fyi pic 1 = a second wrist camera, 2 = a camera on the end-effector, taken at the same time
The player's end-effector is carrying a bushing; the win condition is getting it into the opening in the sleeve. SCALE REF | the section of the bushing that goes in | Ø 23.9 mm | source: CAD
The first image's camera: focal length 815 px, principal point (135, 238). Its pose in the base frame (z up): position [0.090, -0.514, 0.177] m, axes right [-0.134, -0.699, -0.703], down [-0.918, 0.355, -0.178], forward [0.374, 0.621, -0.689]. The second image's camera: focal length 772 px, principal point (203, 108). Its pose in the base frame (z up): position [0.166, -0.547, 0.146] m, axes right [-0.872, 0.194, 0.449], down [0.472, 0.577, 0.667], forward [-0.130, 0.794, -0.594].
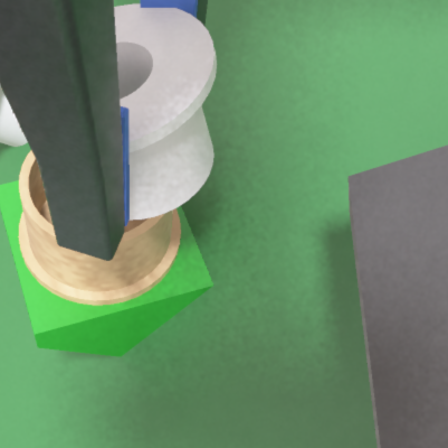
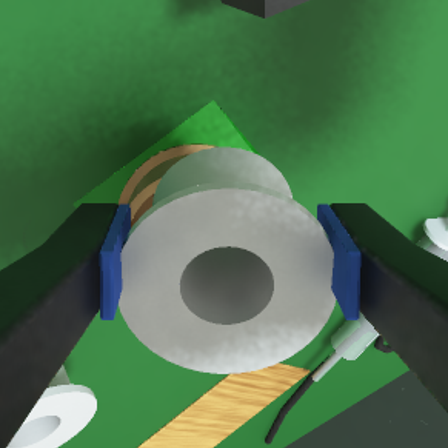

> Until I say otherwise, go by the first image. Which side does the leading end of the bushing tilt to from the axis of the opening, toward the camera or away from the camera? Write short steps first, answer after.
If it were straight, the bushing would be seen about 38° from end-on
It's seen about 45° from end-on
Its rear end leans 45 - 38 = 7° away from the camera, so its leading end points toward the camera
Final answer: toward
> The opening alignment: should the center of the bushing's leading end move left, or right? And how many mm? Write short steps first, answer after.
Leading end at (145, 165), opening at (97, 179)
Gap along the axis ≈ 15.1 mm
Pushed straight in, it lands at (143, 214)
Its miss has a component of 46.2 px right
Scale that way ≈ 5.25 px/mm
Offset = 46.2 / 5.25 = 8.8 mm
Final answer: 8.8 mm left
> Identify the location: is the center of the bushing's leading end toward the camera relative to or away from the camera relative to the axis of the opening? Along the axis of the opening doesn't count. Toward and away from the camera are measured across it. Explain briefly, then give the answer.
The first image: leading end at (145, 165), opening at (97, 179)
The second image: leading end at (222, 210), opening at (195, 248)
Let g be the gap along the axis, d the offset away from the first image's camera, and s the offset to the right in the first image
s ≈ 8.8 mm
In the first image it looks 2.1 mm out along the axis: 0.6 g + 0.8 d - 0.04 s = 2.1
In the second image it looks 4.6 mm across the axis (right is positive): -0.93 d - 0.36 s = 4.6
Solving: g = 15.2 mm, d = -8.4 mm
Final answer: toward
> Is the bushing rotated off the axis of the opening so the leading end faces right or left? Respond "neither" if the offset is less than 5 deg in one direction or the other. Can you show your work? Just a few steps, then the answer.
Leading end at (145, 165)
10 mm back along its center line: (129, 124)
If it were straight, that would be at (146, 127)
The difference has a component of 16.5 px left
At about 6.16 px/mm, that's 16.5 / 6.16 = 2.7 mm
Its rear end leans asin(2.7 / 10) = 16° that way, so its leading end points right
Final answer: right
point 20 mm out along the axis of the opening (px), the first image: (93, 110)
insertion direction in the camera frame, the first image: [-0.01, 0.54, 0.84]
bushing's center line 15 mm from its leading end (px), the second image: (225, 261)
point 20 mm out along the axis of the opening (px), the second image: (195, 283)
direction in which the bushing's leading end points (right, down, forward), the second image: [-0.01, -0.40, 0.92]
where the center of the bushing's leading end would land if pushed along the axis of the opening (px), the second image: (220, 190)
